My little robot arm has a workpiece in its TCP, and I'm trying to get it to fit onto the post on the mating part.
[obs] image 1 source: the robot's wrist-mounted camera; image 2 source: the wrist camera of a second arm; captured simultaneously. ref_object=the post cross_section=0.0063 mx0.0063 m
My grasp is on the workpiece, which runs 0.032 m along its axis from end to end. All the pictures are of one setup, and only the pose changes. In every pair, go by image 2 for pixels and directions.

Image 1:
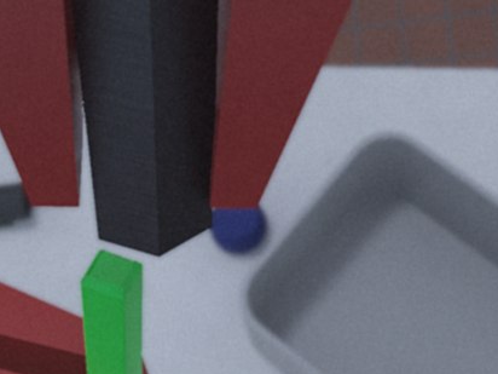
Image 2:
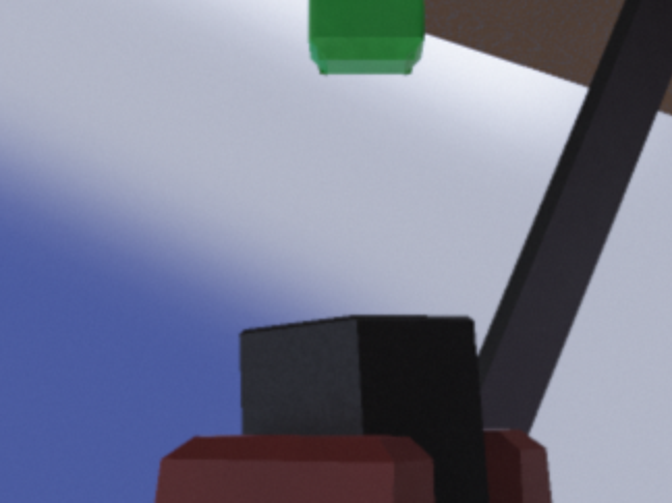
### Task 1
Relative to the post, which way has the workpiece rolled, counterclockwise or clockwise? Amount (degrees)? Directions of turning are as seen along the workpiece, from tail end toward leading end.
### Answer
0°
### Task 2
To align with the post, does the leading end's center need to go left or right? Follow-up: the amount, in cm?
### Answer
0.05 cm right
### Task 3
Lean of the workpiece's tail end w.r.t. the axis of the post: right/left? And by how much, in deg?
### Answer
3° right
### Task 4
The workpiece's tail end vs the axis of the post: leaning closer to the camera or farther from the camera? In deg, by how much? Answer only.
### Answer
4° closer
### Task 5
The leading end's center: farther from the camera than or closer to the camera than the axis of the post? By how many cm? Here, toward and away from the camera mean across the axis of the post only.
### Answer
0.56 cm farther
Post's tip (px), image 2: [366, 67]

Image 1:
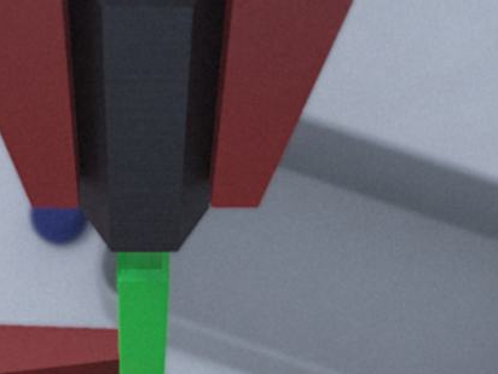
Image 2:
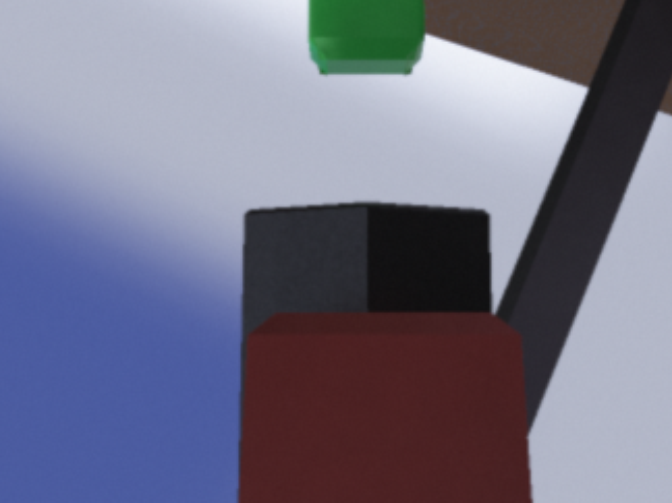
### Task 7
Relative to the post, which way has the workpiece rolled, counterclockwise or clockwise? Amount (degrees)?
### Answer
0°
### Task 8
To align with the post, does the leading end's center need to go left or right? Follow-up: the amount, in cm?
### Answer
0.00 cm
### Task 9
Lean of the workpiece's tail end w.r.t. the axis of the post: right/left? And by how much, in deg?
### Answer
0°
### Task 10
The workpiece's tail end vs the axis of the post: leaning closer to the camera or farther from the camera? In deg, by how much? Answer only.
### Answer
0°
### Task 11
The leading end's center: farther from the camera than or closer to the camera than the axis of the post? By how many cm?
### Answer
0.00 cm
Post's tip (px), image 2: [366, 67]

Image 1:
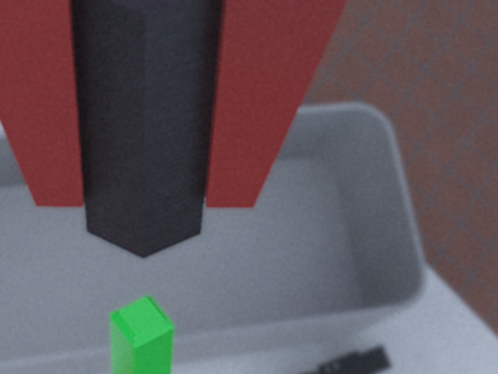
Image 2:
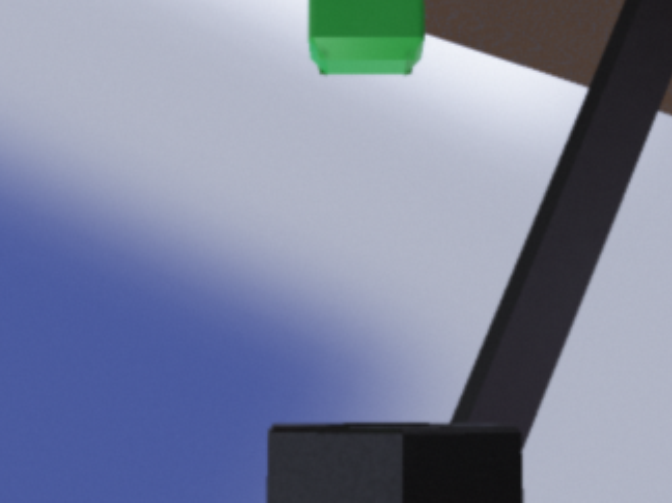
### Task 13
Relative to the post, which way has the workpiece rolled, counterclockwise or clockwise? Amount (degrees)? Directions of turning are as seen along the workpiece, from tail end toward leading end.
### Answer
3° clockwise
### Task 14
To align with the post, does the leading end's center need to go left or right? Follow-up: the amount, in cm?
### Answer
0.12 cm left
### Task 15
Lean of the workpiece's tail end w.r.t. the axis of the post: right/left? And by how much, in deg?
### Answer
0°
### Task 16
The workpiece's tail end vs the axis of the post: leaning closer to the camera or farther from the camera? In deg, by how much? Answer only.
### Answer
0°
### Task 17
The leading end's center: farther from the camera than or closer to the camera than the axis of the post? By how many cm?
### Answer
0.10 cm farther
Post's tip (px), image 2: [366, 67]
